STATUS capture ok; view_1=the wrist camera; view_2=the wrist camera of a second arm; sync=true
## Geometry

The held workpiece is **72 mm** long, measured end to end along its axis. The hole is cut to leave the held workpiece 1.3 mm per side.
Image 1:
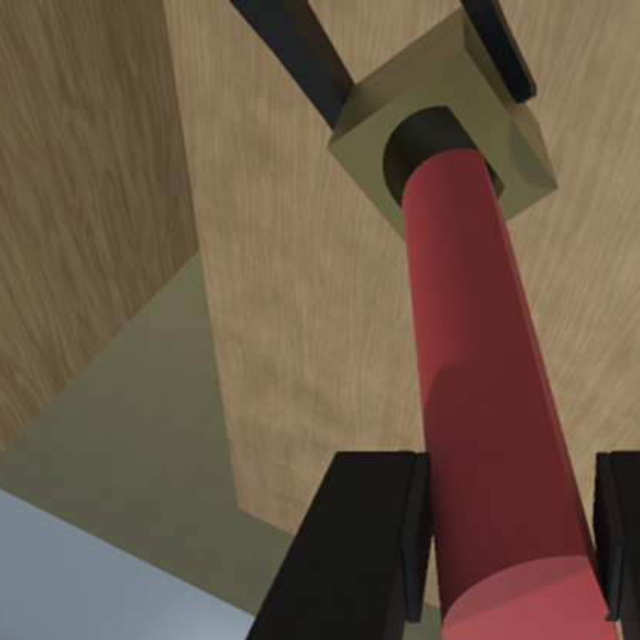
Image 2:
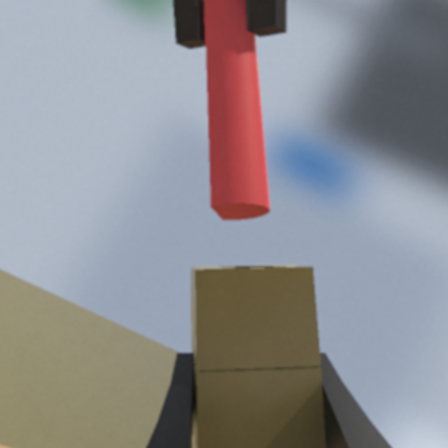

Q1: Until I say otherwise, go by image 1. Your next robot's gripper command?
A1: Swing the held workpiece's rear end 5.3 degrees left and 8.0 degrees towards the camera, pivoting on its tip. Turn it 17.2 degrees counterclockwise, as seen from its rear end. Shift the held workpiece 2.7 mm left. Then guide it straight in.

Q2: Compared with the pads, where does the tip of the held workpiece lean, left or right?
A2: left

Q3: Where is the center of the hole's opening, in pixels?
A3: (445, 168)

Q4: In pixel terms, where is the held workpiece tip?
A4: (462, 203)

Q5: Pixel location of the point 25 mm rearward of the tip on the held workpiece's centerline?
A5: (482, 299)

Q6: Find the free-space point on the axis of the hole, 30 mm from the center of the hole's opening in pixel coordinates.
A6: (444, 243)

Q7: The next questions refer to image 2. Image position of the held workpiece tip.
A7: (235, 212)

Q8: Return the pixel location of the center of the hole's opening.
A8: (246, 266)

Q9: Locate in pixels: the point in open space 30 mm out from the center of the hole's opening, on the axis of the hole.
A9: (241, 153)

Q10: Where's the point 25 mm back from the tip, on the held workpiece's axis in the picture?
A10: (231, 127)

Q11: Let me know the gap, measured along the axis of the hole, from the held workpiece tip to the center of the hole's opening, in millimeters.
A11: 14.1

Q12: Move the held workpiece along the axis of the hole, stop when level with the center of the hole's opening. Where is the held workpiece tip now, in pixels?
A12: (238, 266)

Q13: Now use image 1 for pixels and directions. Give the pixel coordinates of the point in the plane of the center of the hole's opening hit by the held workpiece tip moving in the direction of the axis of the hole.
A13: (461, 172)
